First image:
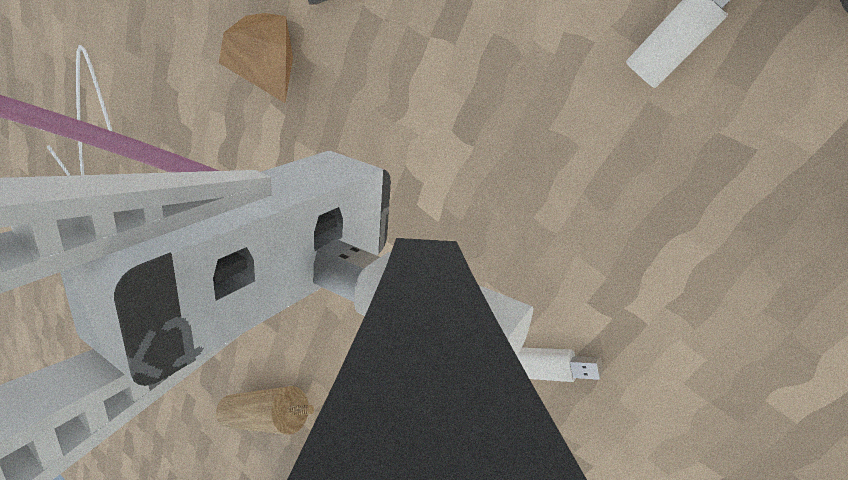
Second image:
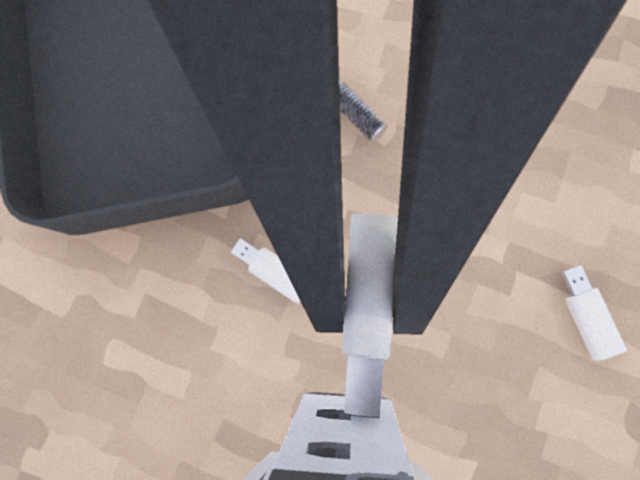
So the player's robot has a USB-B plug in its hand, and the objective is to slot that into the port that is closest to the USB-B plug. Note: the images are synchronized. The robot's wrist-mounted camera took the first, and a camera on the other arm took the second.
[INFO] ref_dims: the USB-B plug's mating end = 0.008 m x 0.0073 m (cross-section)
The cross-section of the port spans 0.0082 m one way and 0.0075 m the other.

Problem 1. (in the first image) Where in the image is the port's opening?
x=328, y=228

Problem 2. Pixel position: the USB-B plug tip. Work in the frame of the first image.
x=325, y=259

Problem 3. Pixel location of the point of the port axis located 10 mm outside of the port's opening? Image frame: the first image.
x=367, y=245

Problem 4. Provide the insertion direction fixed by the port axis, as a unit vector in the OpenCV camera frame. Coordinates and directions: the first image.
[-0.82, -0.33, 0.47]

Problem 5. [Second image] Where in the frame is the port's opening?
x=333, y=414

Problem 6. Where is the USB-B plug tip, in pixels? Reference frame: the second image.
x=361, y=413

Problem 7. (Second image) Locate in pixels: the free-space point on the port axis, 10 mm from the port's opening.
x=335, y=367

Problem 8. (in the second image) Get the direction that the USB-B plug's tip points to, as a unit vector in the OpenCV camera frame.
[-0.08, 0.99, -0.14]

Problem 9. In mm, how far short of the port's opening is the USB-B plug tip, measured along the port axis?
1.1 mm

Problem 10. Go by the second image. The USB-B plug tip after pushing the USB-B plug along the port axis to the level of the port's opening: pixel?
x=361, y=418

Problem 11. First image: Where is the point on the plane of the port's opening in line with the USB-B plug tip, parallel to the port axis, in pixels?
x=322, y=257

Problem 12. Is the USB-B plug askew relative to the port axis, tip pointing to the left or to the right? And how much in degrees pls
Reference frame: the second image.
Left, 1 deg

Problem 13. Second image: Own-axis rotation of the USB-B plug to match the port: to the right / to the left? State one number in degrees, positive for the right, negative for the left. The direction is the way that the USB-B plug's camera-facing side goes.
1

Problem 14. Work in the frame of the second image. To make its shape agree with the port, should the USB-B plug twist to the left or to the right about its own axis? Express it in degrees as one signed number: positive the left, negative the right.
-1

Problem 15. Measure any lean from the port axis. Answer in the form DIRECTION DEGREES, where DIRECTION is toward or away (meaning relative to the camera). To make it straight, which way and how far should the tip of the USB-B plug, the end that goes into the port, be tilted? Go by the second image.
away 4

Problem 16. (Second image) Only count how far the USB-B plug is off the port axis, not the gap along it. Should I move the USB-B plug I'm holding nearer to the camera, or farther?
I should move it farther.

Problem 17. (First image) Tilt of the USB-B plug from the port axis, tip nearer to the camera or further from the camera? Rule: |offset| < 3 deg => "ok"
Nearer

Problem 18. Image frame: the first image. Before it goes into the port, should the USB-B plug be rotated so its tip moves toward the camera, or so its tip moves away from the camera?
It should be rotated so its tip moves away from the camera.
